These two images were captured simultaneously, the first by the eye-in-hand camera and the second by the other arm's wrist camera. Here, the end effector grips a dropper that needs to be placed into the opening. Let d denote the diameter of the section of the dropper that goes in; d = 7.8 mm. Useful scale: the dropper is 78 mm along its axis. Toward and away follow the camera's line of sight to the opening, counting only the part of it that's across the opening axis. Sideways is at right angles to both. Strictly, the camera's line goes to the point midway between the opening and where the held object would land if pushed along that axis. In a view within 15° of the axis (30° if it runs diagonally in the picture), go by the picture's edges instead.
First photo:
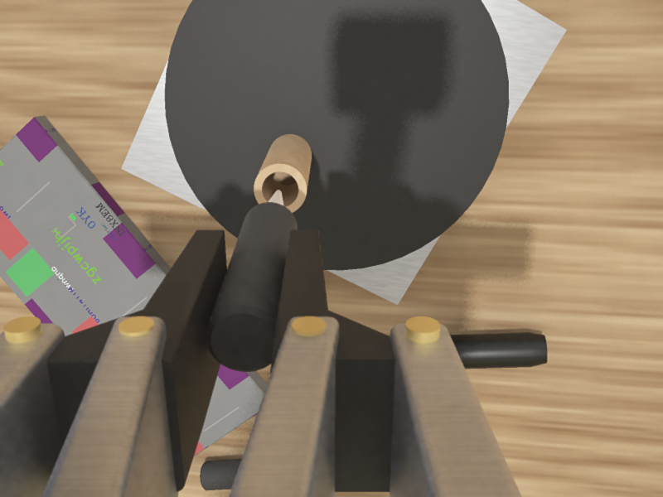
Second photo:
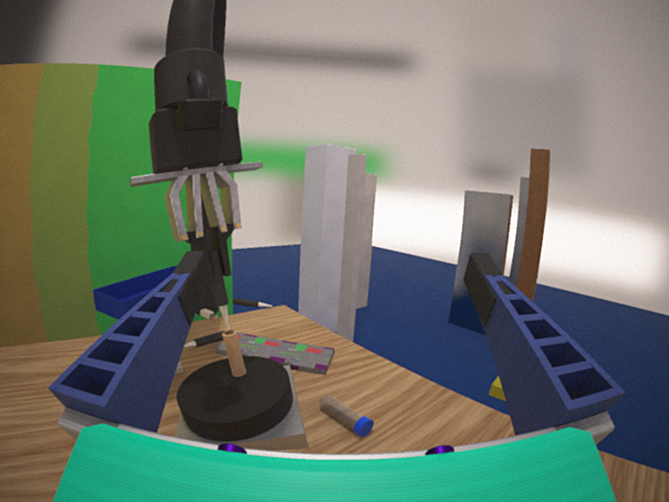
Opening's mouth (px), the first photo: (280, 189)
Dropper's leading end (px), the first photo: (278, 192)
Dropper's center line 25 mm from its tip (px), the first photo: (270, 225)
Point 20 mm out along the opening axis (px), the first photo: (274, 209)
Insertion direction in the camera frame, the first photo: [0.00, -0.33, 0.94]
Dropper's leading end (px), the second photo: (228, 328)
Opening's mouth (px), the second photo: (229, 332)
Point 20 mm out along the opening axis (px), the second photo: (225, 314)
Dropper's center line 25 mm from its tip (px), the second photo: (222, 304)
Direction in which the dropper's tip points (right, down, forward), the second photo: [0.14, 0.98, 0.17]
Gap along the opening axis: 4 mm
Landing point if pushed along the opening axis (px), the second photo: (229, 332)
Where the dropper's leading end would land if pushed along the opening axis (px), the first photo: (279, 188)

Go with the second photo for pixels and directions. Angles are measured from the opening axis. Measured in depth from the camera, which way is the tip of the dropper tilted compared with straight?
Toward the camera

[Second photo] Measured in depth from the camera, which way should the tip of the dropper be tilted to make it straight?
Away from the camera

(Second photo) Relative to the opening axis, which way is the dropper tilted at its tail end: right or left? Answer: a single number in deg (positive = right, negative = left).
-1

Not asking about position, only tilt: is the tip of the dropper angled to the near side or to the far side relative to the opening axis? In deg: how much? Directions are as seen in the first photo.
3° to the near side
